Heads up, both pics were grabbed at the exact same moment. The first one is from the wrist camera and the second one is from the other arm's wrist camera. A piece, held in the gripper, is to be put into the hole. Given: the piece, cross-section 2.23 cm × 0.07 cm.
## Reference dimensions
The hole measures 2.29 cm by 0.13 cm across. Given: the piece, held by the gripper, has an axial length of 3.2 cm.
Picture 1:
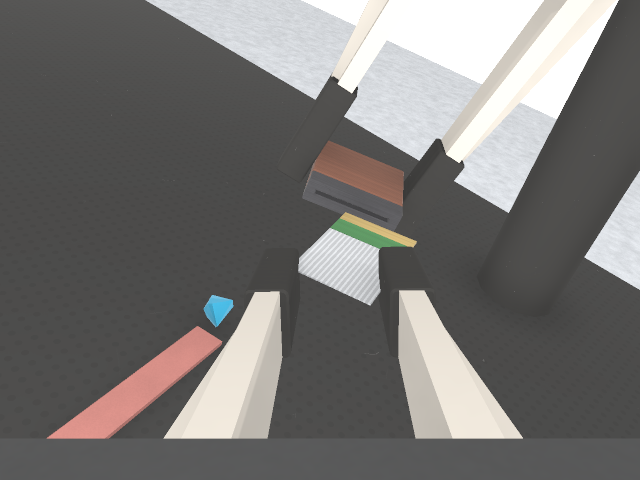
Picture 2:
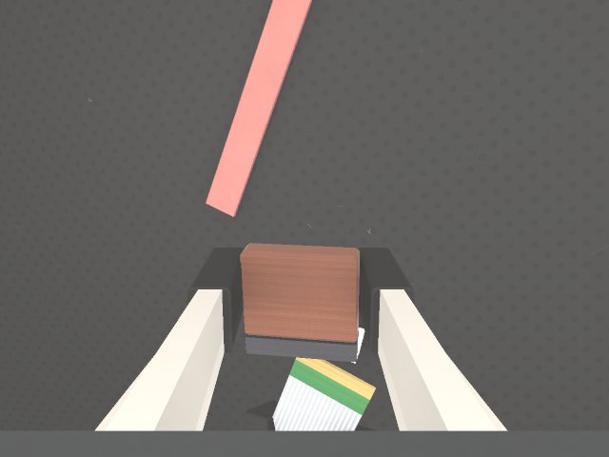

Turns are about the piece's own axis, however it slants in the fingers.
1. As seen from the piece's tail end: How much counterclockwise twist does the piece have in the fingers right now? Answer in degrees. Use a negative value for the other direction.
-11.2
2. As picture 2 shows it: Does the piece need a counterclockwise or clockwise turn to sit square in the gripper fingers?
clockwise
